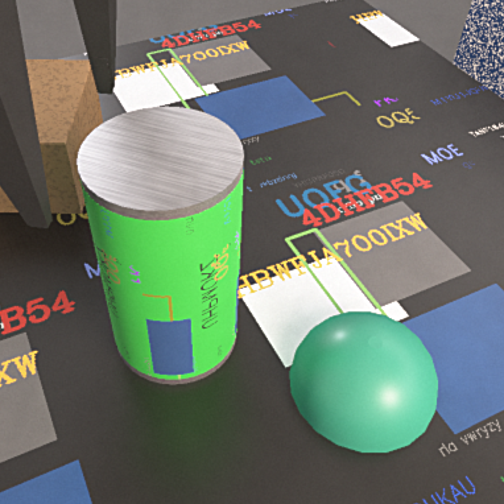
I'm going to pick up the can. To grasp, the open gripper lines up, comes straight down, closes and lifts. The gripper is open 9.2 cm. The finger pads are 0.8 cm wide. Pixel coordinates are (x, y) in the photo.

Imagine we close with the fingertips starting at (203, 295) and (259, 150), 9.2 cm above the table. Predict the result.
It slips out as the fingers close.
